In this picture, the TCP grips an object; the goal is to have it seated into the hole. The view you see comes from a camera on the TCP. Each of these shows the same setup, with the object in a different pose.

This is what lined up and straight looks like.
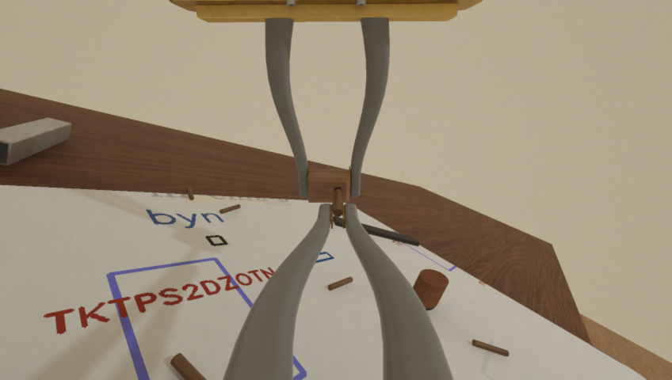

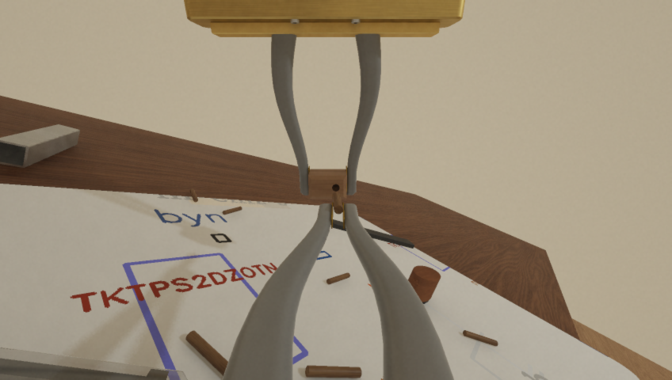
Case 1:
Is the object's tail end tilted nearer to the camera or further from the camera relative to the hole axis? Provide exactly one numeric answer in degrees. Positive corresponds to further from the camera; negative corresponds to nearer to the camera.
-5
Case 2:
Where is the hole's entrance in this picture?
[335, 187]

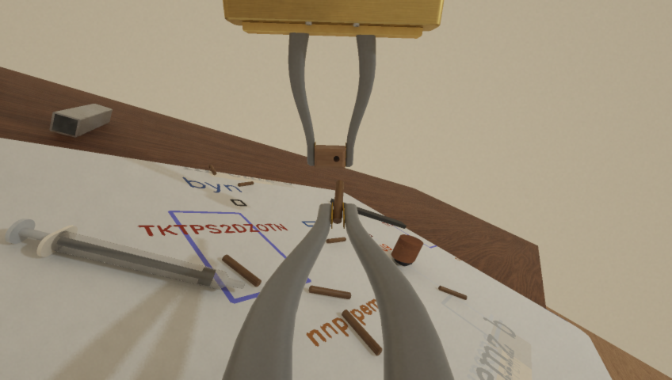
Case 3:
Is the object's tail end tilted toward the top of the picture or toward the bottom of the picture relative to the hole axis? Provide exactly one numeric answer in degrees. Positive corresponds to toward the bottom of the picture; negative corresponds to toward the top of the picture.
+22
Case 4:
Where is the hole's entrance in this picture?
[336, 158]

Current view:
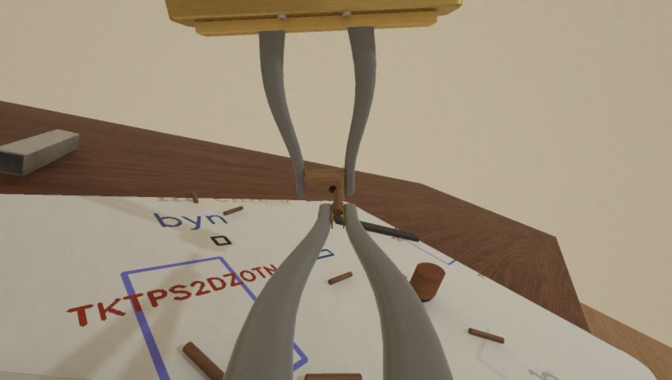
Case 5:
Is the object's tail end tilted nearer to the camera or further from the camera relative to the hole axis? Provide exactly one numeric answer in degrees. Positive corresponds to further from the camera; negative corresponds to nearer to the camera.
0
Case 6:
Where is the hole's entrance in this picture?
[332, 189]

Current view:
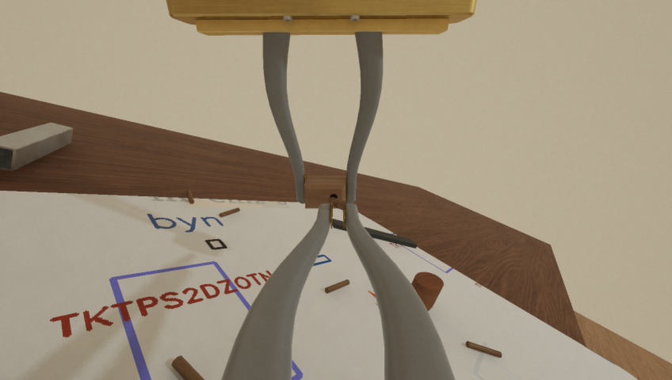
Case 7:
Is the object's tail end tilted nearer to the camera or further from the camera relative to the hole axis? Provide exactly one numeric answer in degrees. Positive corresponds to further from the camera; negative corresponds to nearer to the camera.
-18
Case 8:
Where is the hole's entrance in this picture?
[333, 197]

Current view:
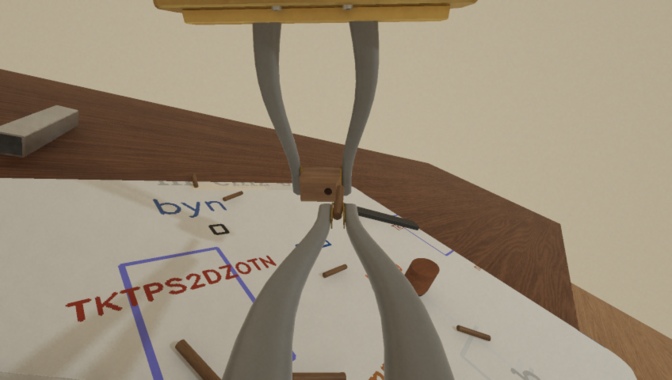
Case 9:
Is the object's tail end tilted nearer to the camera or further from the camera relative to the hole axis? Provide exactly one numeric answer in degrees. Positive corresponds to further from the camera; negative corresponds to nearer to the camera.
+3
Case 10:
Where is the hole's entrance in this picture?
[328, 191]

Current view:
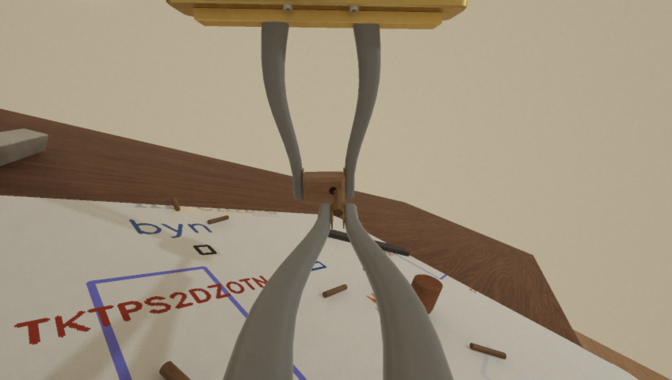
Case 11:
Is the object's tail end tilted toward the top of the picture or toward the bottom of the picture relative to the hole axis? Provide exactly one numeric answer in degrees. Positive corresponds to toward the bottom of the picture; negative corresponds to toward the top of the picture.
+4
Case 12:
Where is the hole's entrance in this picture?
[333, 190]

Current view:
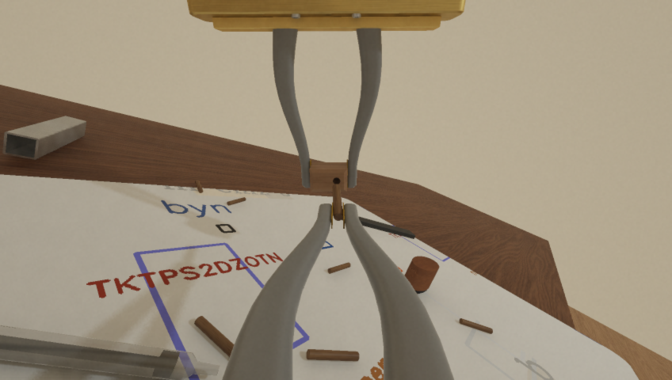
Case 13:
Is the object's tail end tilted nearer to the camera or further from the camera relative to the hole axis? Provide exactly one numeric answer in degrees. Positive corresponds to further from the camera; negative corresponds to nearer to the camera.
+11
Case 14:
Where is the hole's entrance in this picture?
[336, 181]
